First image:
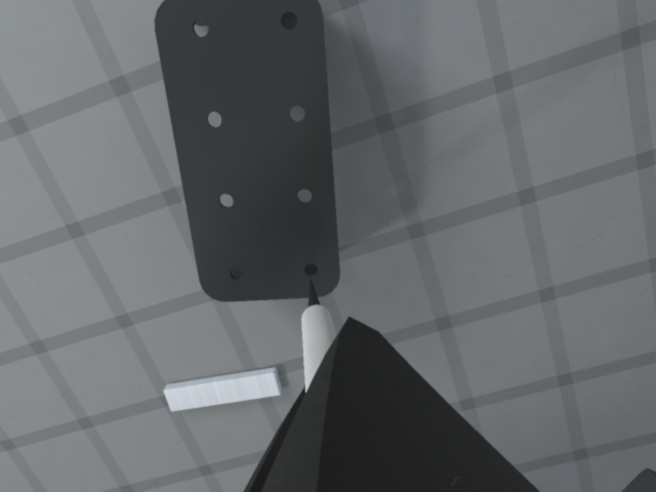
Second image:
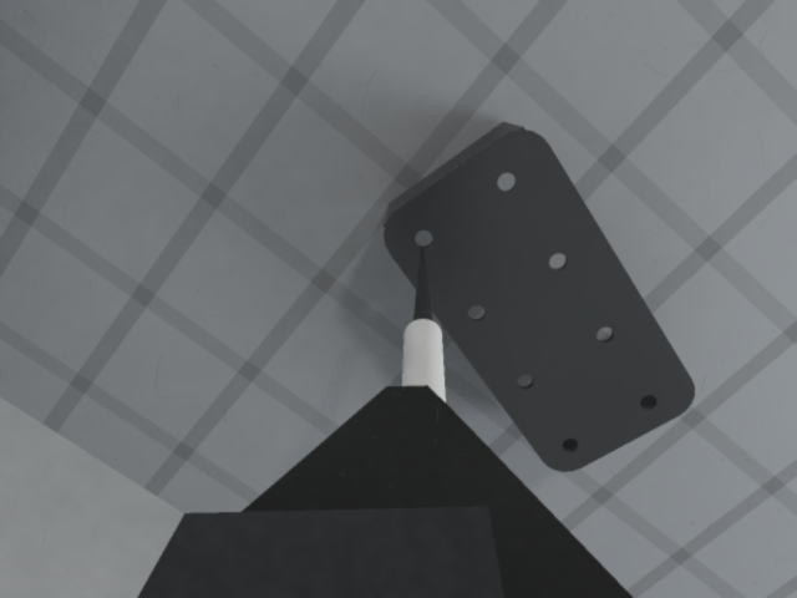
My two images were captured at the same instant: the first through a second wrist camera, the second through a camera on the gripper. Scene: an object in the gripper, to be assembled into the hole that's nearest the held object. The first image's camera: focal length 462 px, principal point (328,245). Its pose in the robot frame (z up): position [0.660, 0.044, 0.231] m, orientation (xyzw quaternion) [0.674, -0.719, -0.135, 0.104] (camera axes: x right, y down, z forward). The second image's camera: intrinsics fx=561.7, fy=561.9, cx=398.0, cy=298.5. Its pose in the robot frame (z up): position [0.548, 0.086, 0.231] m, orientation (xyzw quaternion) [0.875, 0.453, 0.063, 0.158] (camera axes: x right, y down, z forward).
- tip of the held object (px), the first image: (310,281)
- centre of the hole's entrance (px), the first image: (311,270)
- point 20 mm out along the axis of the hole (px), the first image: (307,289)
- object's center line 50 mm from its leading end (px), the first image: (316,321)
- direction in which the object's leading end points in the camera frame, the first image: [-0.07, -0.17, 0.98]
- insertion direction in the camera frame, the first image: [0.03, -0.33, 0.94]
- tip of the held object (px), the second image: (422,247)
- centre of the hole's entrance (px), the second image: (423,239)
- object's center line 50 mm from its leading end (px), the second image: (423,339)
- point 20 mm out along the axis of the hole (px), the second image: (424,254)
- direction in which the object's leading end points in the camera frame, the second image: [0.03, -0.52, 0.86]
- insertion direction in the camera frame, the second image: [0.03, -0.33, 0.94]
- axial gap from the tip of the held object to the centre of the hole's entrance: 11.5 mm
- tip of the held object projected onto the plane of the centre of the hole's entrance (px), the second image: (422,239)
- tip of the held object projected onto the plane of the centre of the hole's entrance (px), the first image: (312,270)
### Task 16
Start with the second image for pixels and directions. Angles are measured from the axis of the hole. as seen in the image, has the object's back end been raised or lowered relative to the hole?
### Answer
it's been lowered.
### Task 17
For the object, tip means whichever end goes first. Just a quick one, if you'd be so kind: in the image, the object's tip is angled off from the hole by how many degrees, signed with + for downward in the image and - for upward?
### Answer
-12°
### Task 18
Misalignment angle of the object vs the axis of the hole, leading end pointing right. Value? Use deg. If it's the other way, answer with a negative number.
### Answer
0
